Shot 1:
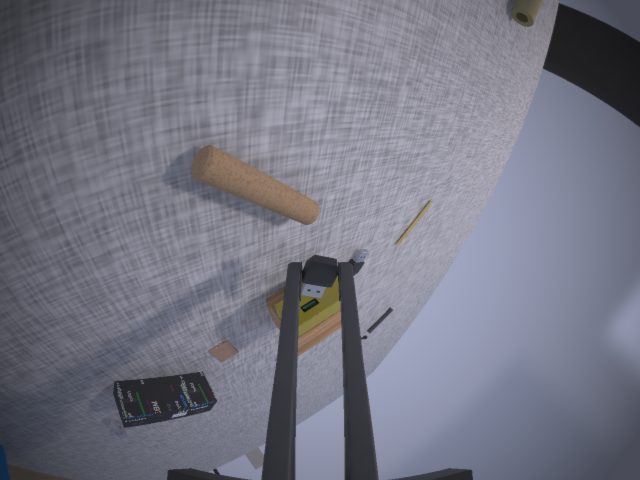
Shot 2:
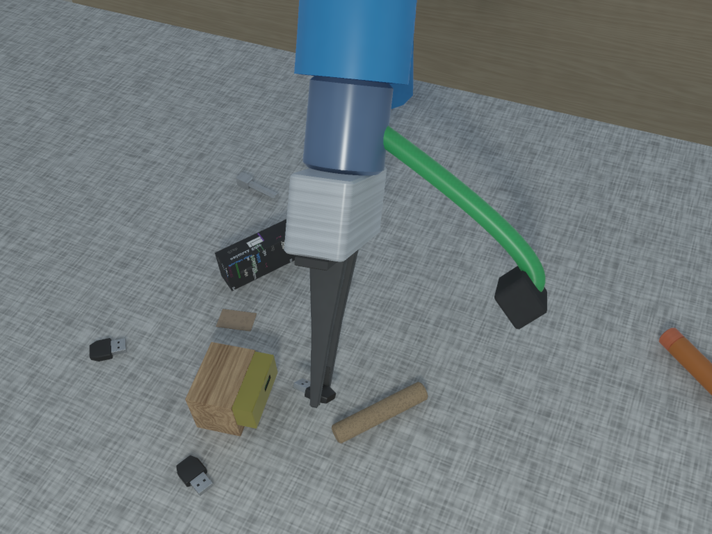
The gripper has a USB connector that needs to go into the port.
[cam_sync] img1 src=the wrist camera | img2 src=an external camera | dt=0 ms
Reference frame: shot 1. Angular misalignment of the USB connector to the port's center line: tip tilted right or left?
Left
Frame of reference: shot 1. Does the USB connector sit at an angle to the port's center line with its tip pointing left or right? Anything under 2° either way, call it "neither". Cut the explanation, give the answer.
Left
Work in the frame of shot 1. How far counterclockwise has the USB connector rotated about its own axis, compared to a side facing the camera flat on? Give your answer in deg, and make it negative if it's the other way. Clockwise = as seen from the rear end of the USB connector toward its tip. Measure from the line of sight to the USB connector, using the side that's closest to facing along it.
17
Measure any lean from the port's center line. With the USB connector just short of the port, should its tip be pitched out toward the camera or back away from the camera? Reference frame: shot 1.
Back away from the camera
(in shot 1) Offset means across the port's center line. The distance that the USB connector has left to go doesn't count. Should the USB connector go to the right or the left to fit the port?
It should go to the left.
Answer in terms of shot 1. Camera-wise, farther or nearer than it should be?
Nearer
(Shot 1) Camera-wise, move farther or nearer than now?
Farther
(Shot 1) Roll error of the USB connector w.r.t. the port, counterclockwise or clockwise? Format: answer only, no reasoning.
Clockwise
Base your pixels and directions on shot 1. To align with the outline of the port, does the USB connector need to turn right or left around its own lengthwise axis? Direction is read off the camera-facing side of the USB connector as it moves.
Right
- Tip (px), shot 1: (311, 293)
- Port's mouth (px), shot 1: (309, 305)
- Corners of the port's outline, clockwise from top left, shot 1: (299, 307), (315, 297), (319, 303), (304, 312)
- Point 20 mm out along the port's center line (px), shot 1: (308, 289)
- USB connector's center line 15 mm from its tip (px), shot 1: (317, 277)
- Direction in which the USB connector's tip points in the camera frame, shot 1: [-0.27, 0.73, 0.62]
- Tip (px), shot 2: (297, 382)
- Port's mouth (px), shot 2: (267, 382)
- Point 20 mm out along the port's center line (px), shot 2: (293, 387)
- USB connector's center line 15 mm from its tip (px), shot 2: (314, 390)
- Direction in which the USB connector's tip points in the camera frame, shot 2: [-0.85, -0.31, 0.42]
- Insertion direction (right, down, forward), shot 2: [-0.97, -0.15, 0.20]
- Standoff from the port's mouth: 23.4 mm
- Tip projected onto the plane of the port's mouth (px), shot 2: (267, 376)
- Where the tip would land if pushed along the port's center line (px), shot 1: (312, 312)
